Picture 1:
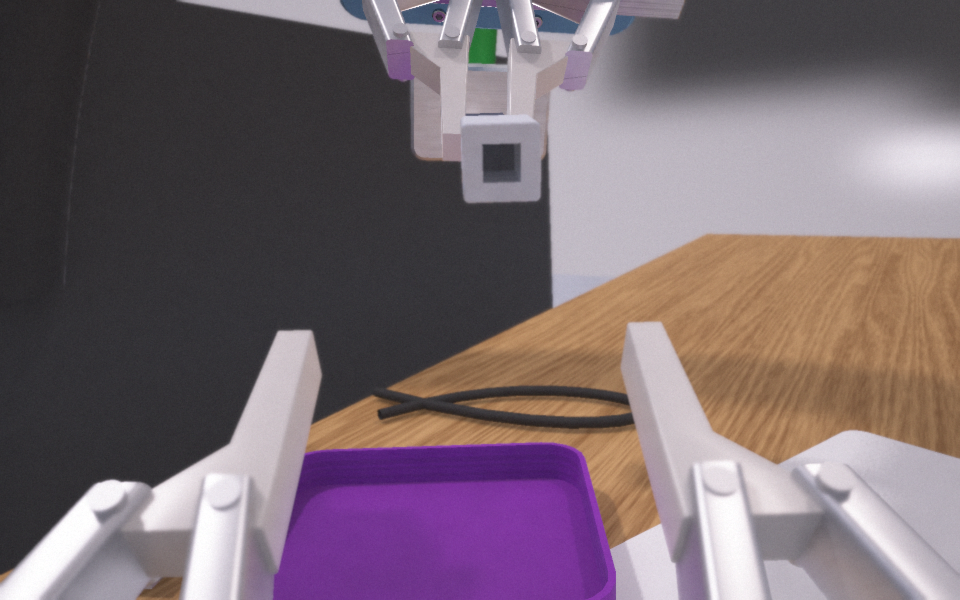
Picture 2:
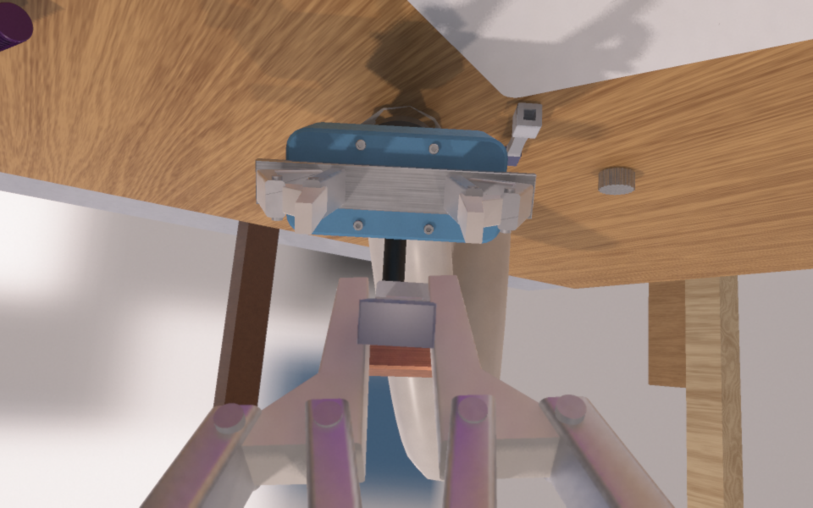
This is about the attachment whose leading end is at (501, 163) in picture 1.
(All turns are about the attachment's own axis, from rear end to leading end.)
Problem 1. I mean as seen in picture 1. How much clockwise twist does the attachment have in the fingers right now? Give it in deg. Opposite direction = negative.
-5
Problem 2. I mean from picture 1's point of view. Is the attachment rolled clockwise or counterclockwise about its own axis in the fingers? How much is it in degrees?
5° counterclockwise
